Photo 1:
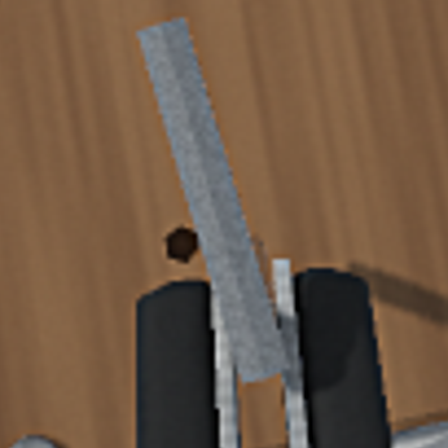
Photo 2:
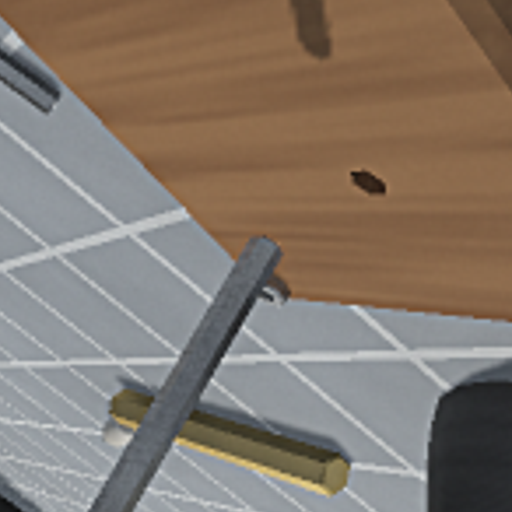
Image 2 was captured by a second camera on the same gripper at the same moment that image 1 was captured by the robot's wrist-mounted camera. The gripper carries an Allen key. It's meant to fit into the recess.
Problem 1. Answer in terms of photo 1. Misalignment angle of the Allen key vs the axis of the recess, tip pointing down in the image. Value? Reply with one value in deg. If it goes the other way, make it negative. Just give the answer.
-1

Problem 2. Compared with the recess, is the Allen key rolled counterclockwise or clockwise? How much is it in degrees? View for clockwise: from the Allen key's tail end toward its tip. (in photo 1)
Hard to tell from this view: somewhere between 18° clockwise and 13° counterclockwise. I'd look again from closer, or from another side.

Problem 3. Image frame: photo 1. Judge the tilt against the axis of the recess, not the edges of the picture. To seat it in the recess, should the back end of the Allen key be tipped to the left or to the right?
right

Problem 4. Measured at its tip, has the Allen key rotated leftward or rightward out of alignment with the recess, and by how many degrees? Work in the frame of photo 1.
Rightward, 3°
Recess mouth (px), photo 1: [182, 244]
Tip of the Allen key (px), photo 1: [249, 249]
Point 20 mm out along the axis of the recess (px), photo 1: [186, 260]
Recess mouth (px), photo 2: [368, 183]
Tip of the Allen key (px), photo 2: [268, 243]
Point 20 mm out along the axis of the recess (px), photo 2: [278, 323]
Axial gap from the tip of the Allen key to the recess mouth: 15 mm
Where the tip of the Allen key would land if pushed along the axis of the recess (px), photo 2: [336, 139]
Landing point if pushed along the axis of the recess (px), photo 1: [241, 238]
